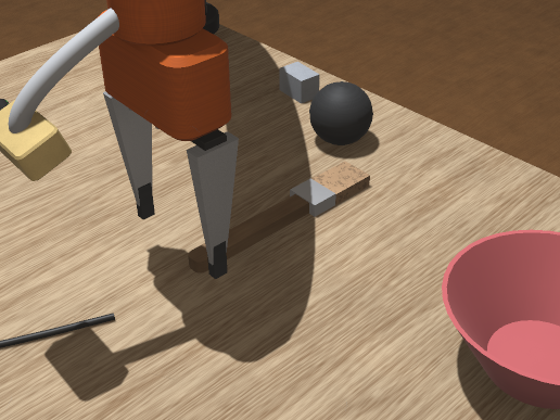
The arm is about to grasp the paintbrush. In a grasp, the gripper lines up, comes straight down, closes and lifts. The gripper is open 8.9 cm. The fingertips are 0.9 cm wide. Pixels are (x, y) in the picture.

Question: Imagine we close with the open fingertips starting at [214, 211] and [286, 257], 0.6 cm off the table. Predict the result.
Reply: It's held firmly, and lifts cleanly.
